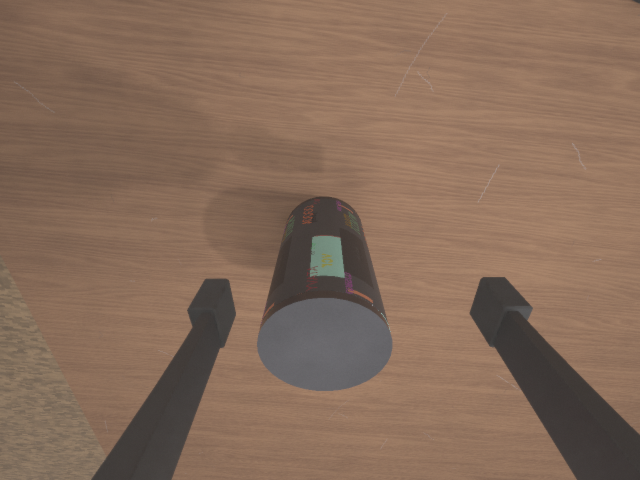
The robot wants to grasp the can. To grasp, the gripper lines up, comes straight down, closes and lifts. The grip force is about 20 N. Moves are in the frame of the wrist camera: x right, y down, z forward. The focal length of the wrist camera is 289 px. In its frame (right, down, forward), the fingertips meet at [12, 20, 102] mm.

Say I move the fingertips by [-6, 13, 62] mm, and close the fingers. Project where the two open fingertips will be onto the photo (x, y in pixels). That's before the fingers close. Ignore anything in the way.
[256, 298] and [405, 297]

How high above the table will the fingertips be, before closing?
92 mm

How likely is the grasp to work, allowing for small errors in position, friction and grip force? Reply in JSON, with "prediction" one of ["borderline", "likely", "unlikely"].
{"prediction": "likely"}

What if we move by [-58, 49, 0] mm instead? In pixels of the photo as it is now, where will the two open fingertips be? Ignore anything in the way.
[69, 434] and [308, 434]

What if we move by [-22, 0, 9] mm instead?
[182, 292] and [402, 291]

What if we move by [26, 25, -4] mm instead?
[305, 373] and [557, 373]
